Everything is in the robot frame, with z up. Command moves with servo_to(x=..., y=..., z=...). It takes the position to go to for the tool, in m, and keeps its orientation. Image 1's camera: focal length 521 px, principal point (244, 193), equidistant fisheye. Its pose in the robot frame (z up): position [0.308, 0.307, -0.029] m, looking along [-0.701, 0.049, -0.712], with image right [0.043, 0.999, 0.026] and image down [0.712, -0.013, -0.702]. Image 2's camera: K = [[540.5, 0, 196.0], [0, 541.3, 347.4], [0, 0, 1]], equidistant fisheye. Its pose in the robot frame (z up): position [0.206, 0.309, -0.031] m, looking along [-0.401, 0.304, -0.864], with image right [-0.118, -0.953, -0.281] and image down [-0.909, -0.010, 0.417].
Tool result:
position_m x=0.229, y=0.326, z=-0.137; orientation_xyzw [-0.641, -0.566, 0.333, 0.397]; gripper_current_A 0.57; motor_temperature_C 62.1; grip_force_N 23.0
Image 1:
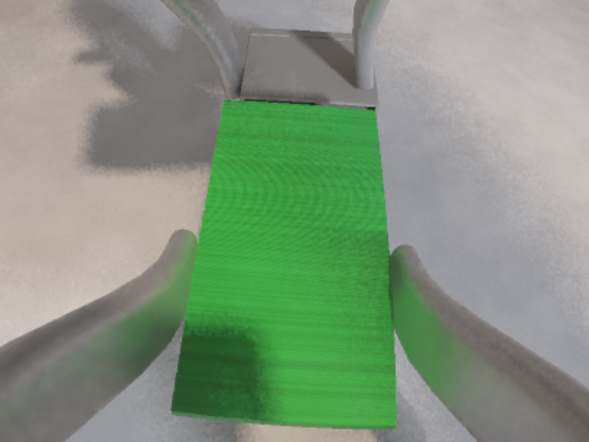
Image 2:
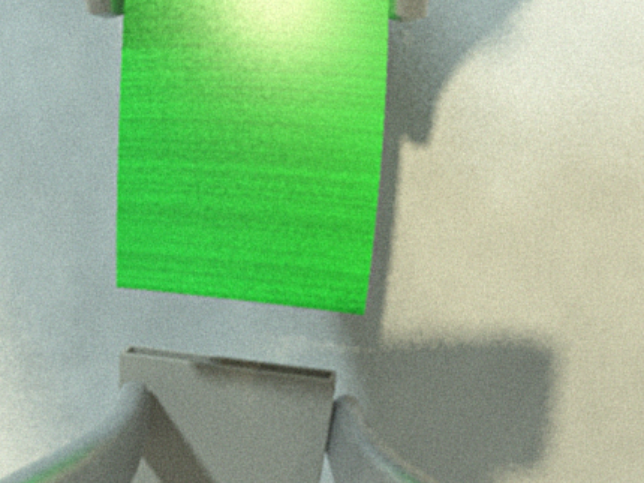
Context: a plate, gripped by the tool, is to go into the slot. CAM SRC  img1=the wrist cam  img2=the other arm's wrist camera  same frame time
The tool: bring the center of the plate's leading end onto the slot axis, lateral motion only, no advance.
servo_to(x=0.228, y=0.331, z=-0.154)
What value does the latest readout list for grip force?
23.0 N
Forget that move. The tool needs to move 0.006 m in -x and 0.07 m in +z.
servo_to(x=0.223, y=0.326, z=-0.067)
